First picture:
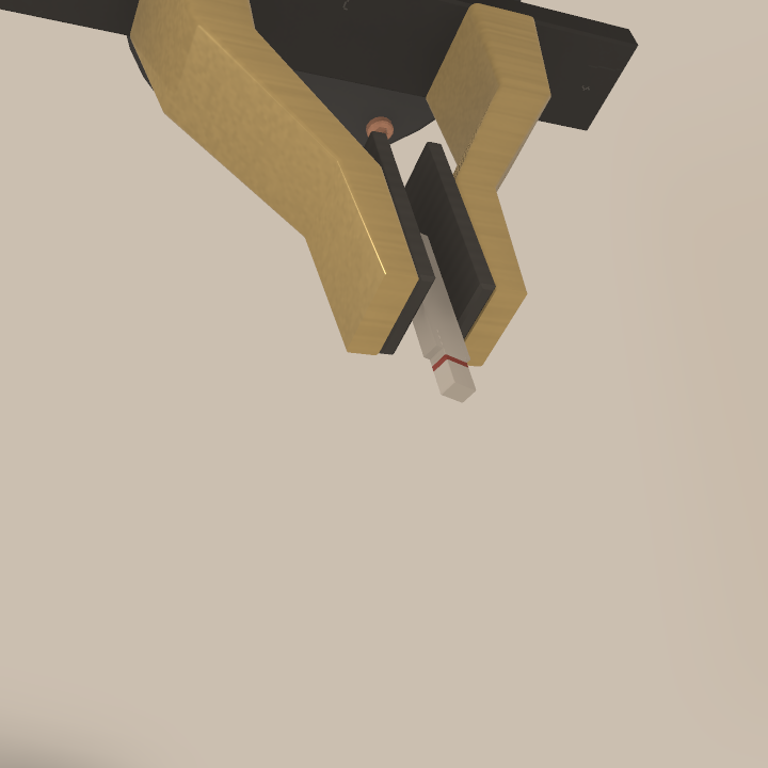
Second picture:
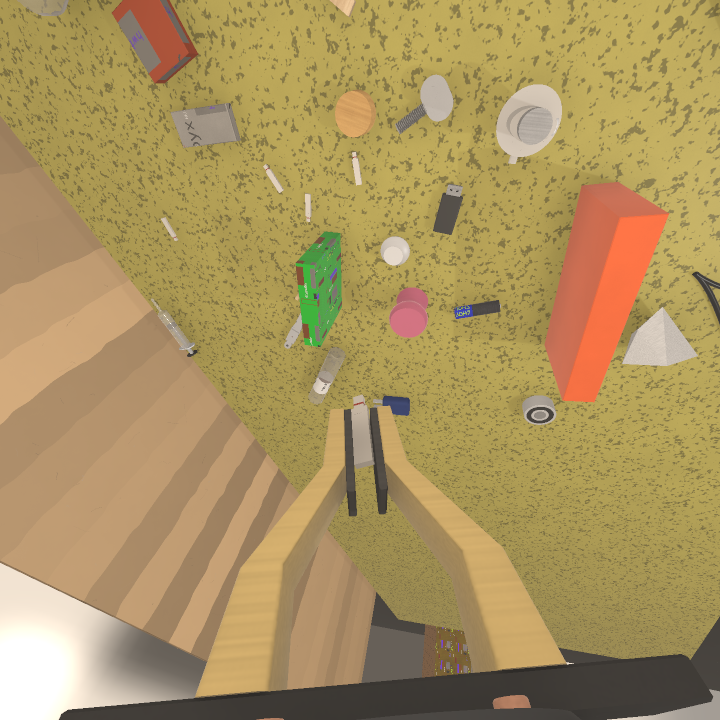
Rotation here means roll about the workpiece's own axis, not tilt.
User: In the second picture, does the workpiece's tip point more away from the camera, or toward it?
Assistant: Away
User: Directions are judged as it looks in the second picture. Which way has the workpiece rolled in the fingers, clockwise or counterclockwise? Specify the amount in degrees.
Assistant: Counterclockwise, 18 deg
